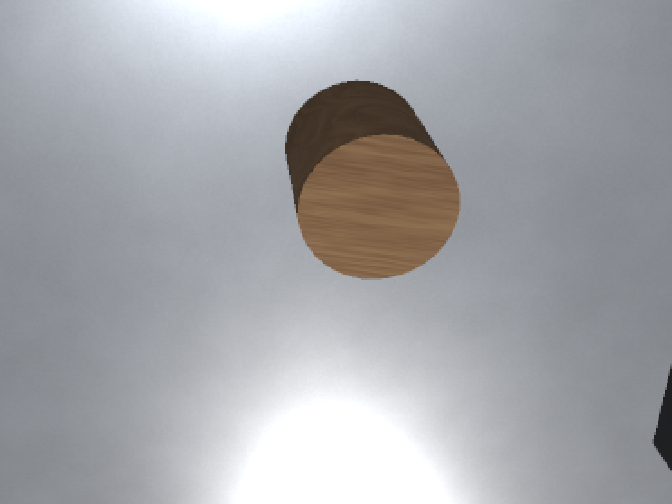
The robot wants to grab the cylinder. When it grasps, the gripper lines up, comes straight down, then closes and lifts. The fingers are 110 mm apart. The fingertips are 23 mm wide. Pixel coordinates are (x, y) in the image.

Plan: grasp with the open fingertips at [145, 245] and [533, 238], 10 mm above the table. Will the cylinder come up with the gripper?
No.
